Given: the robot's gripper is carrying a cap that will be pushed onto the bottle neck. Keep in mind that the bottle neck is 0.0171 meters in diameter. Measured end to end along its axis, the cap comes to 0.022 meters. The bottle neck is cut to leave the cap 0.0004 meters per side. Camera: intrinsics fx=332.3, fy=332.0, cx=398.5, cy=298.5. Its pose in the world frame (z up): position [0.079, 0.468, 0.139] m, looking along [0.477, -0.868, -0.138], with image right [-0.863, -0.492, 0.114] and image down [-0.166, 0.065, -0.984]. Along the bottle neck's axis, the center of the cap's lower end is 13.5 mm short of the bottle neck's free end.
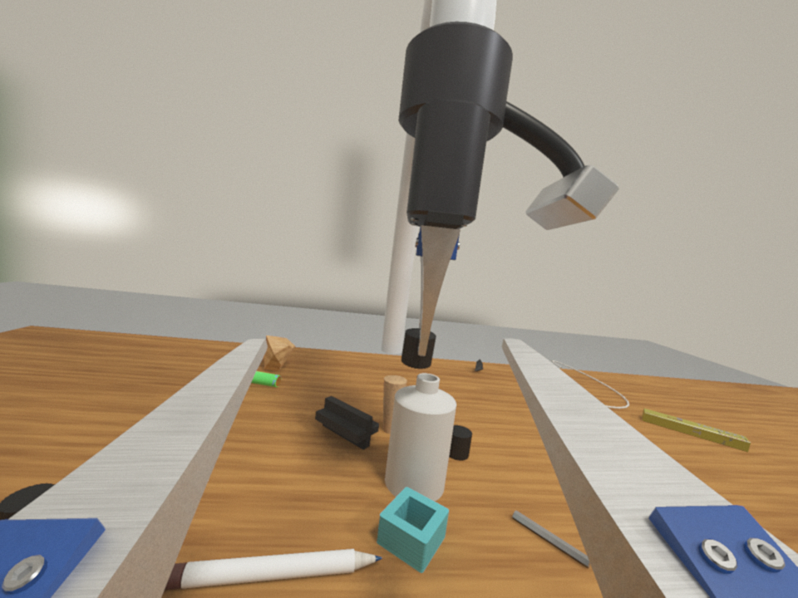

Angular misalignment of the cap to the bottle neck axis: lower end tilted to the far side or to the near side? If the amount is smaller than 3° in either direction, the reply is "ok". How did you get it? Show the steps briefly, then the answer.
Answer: If it were straight, the cap would be seen about 72° from end-on
It's seen about 66° from end-on
Its upper end leans 72 - 66 = 6° to the near side, so its lower end points to the far side
Final answer: Far side
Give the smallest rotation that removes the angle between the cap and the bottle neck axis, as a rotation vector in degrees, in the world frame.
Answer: [4, 4, 0]
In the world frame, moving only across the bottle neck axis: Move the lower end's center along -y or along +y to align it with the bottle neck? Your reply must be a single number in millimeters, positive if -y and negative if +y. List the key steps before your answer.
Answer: Move right ≈ 10.3 mm, along [-0.92, -0.39, 0.00]
Move to the far side ≈ 9.1 mm, along [0.39, -0.92, 0.00]
y: 10.3 × -0.39 + 9.1 × -0.92 = -12.4 mm
Final answer: 12.4
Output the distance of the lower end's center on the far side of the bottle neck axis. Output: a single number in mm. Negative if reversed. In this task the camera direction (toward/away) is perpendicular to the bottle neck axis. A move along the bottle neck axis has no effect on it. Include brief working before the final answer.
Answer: Lower end at [416, 362], bottle neck at [428, 377]
Gap along the axis ≈ 13.5 mm
Pushed straight on, it lands at [413, 379]
Its miss has a component of 4.5 px to the near side
Scale that way ≈ 0.49 px/mm
Offset = 4.5 / 0.49 = 9.2 mm
Final answer: -9.2
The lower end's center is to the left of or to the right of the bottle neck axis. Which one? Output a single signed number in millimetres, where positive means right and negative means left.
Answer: -10.3
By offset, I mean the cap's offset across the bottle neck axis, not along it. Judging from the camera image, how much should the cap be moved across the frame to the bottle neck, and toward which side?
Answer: 10.3 mm toward the right
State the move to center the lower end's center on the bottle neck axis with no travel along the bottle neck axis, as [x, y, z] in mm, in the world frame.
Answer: [-5.9, -12.5, 0.0]
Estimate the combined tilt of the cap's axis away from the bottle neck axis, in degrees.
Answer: 6
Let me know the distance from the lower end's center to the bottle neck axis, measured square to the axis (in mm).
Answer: 13.8
